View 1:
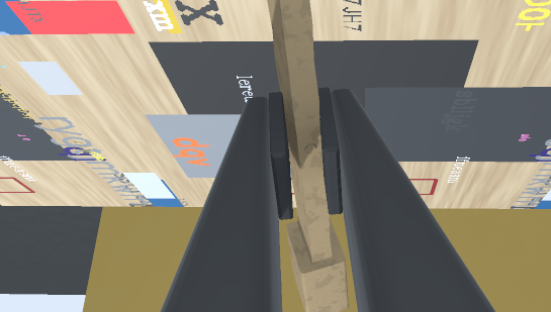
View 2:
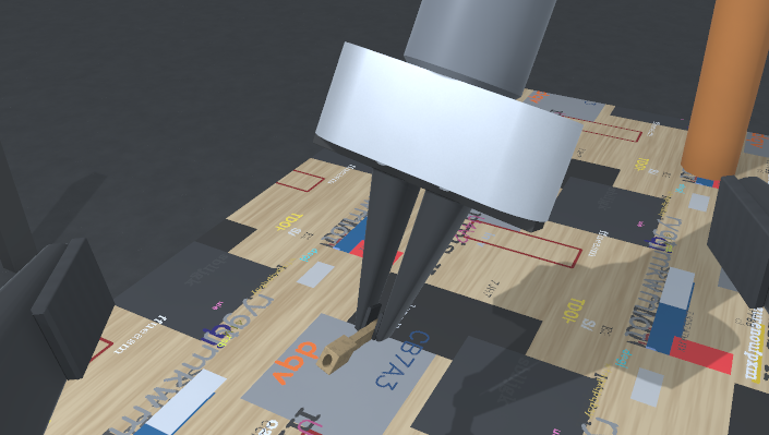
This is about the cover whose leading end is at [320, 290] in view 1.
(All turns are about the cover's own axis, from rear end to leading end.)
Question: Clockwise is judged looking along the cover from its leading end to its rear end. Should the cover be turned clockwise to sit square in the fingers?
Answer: No

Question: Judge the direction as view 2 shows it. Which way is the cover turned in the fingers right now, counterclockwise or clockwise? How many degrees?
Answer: 12° clockwise

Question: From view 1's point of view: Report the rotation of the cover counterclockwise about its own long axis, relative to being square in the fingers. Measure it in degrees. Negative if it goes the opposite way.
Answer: 12

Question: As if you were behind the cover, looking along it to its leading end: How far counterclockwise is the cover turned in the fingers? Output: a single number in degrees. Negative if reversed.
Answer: 12
